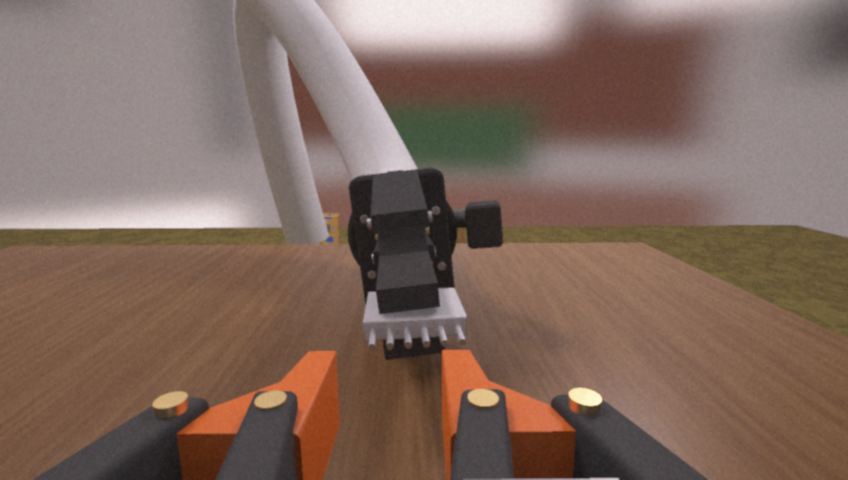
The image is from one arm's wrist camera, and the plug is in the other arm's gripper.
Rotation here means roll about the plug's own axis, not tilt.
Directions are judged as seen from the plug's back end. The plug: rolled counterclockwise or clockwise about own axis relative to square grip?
counterclockwise
